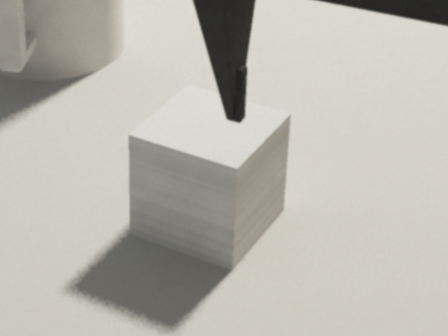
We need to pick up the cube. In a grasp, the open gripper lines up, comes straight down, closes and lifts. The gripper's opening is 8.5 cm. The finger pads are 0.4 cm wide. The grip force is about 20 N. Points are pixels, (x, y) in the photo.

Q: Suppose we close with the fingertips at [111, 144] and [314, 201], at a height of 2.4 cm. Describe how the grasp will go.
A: It's held firmly, and lifts cleanly.
